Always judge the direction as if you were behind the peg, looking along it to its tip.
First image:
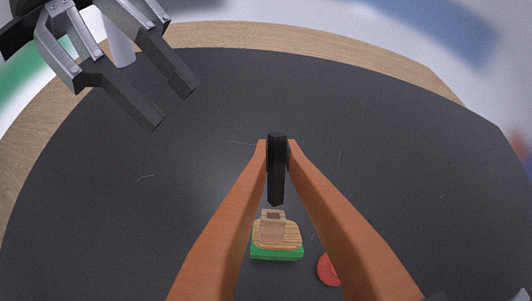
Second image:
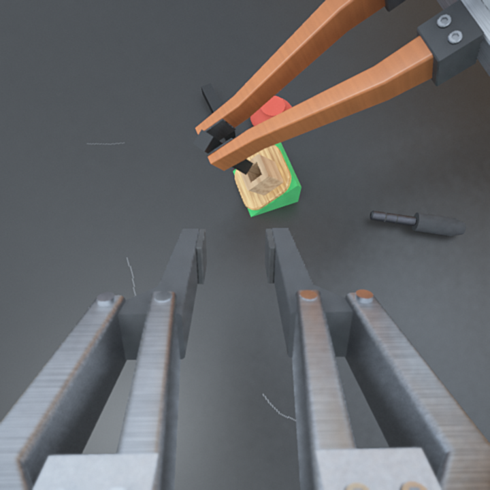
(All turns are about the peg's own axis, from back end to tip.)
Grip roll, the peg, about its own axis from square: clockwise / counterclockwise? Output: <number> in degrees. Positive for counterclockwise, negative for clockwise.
28
